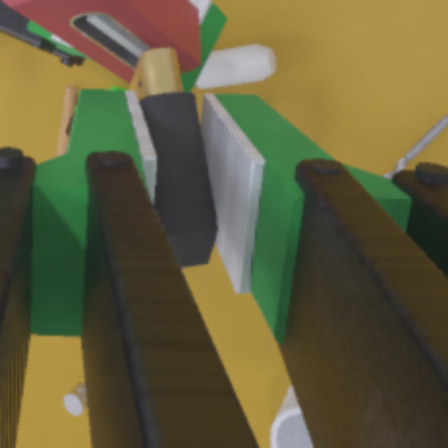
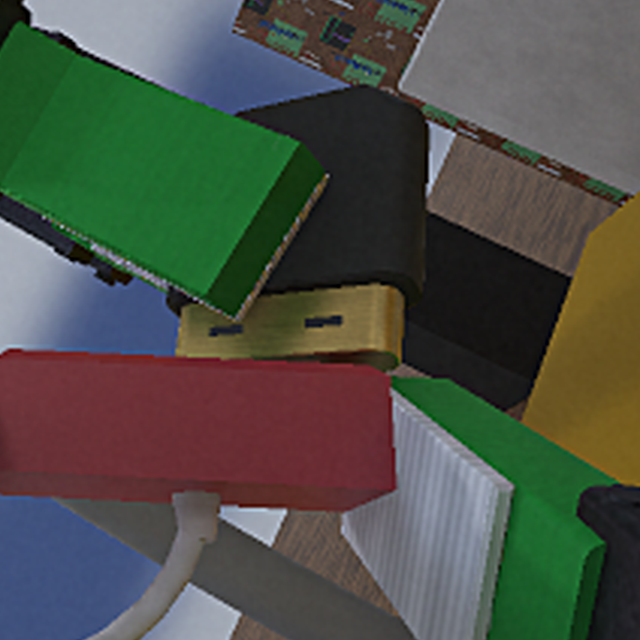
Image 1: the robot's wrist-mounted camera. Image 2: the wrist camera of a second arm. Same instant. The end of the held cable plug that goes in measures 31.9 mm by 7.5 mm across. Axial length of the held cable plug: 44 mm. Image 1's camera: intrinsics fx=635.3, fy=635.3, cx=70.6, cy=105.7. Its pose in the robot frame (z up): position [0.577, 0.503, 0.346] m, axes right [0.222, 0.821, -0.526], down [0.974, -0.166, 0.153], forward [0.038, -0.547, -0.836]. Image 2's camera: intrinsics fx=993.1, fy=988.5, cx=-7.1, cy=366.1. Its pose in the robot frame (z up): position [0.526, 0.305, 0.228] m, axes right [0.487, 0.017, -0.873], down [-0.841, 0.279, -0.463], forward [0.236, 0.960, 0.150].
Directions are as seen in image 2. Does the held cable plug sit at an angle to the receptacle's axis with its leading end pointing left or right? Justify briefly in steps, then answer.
Leading end at [280, 367]
30 mm back along its center line: [298, 186]
If it were straight, that would be at [274, 175]
The difference has a component of 24.2 px right
At about 6.96 px/mm, that's 24.2 / 6.96 = 3.5 mm
Its rear end leans asin(3.5 / 30) = 7° that way, so its leading end points left
Final answer: Left
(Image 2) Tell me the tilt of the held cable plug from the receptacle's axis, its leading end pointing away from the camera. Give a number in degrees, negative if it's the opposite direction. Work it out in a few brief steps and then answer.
Leading end at [280, 367]
30 mm back along its center line: [298, 186]
If it were straight, that would be at [274, 175]
The difference has a component of 10.2 px away from the camera
At about 3.06 px/mm, that's 10.2 / 3.06 = 3.3 mm
Its rear end leans asin(3.3 / 30) = 6° that way, so its leading end points toward the camera
Final answer: -6
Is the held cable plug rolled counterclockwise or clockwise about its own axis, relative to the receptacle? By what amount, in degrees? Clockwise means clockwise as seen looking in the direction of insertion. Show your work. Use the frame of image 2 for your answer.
Across its leading end, its midline runs from [176, 374] to [398, 360]
Matched to the receptacle, that would run from [167, 348] to [394, 387]
So it's rolled about 35° clockwise
Final answer: Clockwise, 35°
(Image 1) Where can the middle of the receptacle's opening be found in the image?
[123, 45]
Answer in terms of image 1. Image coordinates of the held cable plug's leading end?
[149, 72]
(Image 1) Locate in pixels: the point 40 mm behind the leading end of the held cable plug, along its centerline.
[178, 250]
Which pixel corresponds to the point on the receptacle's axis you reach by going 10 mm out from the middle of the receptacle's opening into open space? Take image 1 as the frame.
[123, 88]
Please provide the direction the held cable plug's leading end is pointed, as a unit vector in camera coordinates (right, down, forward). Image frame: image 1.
[-0.12, -0.96, 0.27]
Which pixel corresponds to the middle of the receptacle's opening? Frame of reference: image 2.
[197, 378]
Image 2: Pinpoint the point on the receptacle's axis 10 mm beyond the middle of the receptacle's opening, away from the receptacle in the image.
[196, 311]
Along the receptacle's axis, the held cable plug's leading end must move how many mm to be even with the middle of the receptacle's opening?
2.2 mm
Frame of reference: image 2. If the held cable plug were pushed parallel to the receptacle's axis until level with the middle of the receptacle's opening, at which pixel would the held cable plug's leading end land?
[280, 382]
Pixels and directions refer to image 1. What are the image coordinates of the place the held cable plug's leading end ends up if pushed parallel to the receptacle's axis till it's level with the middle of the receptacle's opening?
[149, 63]
